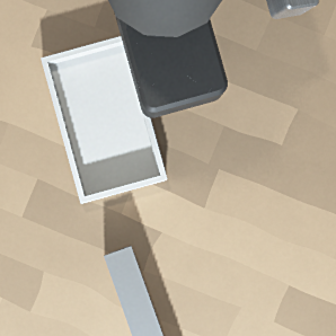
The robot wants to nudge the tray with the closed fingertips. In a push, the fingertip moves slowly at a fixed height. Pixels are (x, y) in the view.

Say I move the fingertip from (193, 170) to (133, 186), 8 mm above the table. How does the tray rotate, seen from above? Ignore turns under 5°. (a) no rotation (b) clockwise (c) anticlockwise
b
